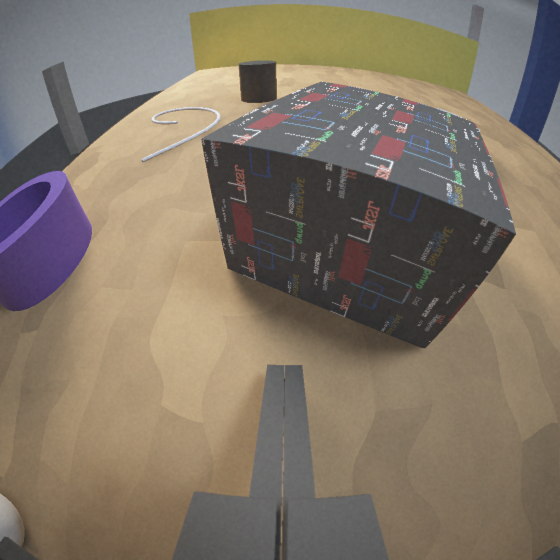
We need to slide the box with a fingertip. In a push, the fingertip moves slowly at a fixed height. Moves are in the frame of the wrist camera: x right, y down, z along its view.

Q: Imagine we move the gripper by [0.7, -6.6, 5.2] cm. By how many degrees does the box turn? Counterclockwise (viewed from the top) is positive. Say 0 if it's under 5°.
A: -18
